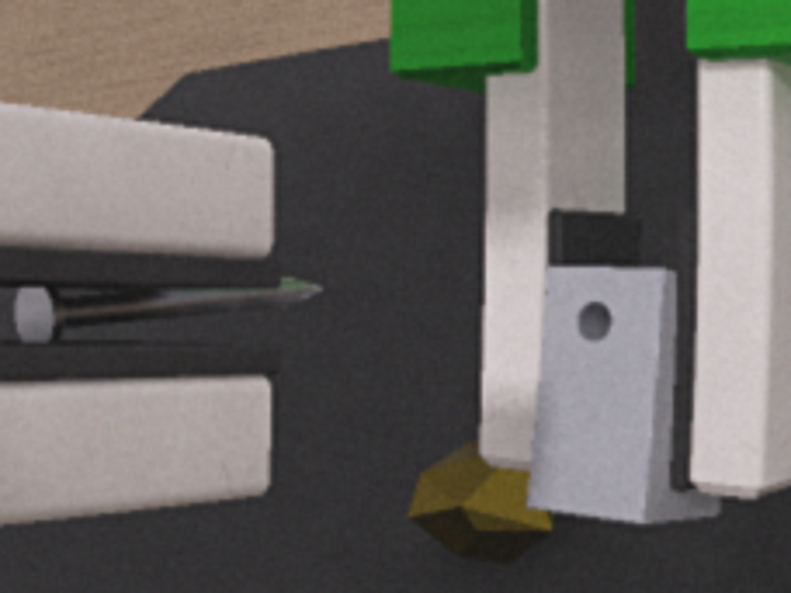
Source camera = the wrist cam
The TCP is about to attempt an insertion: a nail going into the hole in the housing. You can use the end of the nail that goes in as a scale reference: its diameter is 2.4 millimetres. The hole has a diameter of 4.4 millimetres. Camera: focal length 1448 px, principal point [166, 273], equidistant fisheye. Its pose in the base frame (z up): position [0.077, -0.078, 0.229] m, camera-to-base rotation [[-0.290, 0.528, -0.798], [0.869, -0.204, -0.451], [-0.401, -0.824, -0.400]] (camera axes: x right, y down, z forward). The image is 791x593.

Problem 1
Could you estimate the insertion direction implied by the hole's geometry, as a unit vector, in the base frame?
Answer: [-0.71, 0.30, -0.64]

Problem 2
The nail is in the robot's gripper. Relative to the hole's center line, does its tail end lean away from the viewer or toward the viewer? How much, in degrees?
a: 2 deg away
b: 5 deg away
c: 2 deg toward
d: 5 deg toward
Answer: b

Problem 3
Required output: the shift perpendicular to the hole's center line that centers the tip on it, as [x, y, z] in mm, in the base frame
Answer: [0.6, 1.9, 0.2]

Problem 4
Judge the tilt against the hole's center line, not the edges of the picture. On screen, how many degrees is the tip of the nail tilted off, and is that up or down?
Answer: 9°, up

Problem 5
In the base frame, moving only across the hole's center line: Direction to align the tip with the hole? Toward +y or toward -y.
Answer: +y

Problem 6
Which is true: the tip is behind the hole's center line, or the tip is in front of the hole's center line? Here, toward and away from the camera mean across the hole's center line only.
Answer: behind

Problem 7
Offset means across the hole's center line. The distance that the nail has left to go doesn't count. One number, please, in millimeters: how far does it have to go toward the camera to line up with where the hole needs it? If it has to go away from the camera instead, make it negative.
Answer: +2 mm

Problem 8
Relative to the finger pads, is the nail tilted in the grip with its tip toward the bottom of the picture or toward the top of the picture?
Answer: up

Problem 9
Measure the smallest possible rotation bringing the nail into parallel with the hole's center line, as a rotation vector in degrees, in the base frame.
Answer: [-7, -7, 4]

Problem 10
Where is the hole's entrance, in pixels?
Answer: [594, 321]

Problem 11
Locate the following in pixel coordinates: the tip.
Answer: [320, 288]

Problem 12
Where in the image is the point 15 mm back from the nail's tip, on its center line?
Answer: [183, 301]

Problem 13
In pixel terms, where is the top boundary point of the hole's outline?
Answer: [597, 301]

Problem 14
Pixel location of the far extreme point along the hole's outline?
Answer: [577, 319]

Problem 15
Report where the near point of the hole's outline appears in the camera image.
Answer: [611, 323]

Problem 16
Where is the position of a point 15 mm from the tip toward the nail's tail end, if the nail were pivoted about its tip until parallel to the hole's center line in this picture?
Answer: [196, 272]

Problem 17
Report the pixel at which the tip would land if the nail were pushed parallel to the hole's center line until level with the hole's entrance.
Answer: [579, 322]
